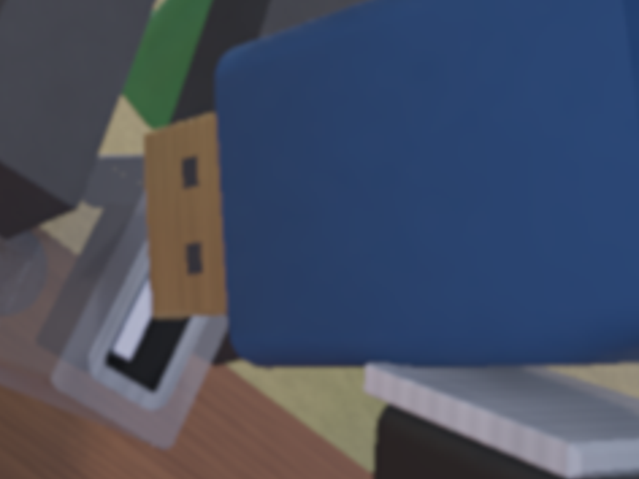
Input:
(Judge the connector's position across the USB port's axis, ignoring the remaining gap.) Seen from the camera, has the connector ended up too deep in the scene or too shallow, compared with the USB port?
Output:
Too shallow
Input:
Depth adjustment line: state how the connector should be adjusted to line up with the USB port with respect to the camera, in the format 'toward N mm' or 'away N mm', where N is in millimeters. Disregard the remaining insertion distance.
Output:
away 2.9 mm
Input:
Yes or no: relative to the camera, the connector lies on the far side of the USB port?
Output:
No
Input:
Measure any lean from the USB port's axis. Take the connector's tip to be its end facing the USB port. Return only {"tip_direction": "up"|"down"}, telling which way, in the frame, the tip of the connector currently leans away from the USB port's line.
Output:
{"tip_direction": "down"}
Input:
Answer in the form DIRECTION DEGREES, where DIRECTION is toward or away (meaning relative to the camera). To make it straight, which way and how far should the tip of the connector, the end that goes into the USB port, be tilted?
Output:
away 3
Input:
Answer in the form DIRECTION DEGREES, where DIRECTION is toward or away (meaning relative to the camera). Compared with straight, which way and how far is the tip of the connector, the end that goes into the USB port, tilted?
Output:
toward 3
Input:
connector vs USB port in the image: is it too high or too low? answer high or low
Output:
high
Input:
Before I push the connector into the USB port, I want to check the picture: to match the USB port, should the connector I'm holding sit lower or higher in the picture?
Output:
lower
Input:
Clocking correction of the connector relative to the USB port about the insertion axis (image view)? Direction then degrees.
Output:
CW 28 deg
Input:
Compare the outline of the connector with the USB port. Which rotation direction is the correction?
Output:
Clockwise
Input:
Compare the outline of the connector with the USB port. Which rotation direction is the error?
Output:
Counterclockwise
